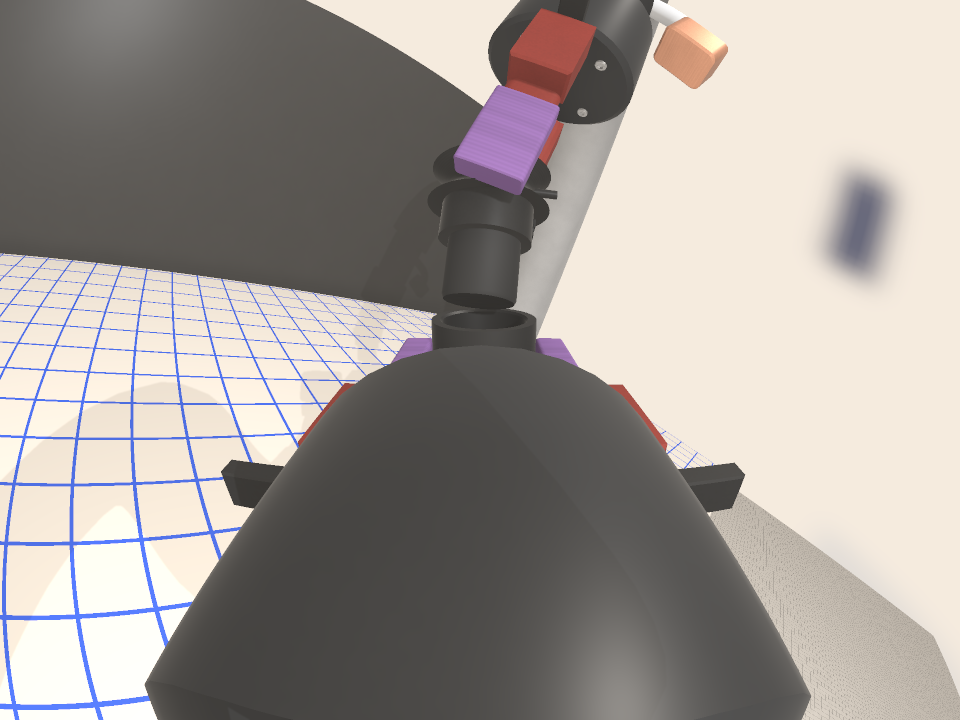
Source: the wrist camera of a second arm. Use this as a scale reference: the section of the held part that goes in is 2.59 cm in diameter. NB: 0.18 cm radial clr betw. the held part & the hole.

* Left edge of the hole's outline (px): x=442, y=318
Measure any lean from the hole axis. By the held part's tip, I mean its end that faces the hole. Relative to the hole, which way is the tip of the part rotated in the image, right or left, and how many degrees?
Left, 6 degrees
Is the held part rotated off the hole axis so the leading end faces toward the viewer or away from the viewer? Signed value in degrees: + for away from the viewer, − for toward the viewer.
-23
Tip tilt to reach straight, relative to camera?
23° away from the camera.
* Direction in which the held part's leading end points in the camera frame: [-0.10, 0.99, -0.06]
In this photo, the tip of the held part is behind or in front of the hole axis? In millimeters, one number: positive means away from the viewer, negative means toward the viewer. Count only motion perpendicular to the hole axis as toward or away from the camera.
-3
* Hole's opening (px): x=484, y=318
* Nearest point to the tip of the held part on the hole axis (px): x=484, y=300
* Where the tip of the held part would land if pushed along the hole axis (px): x=478, y=319
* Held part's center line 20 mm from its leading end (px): x=484, y=247
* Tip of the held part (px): x=478, y=301
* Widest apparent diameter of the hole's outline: 83 px
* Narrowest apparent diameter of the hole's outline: 19 px
